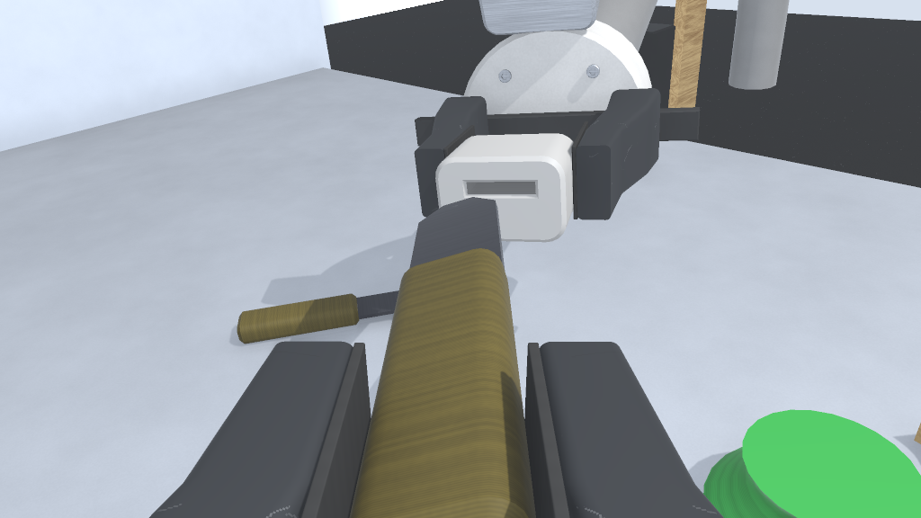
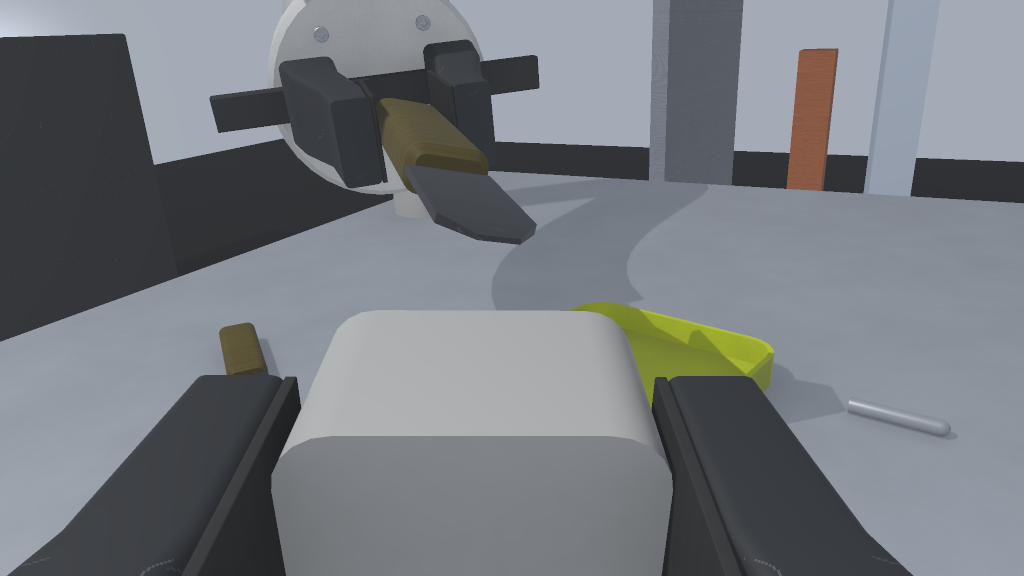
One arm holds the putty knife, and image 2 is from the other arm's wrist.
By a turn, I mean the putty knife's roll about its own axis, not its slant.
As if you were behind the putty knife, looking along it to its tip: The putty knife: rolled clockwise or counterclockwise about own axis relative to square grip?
counterclockwise

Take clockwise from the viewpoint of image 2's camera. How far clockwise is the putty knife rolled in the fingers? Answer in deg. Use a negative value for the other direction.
17
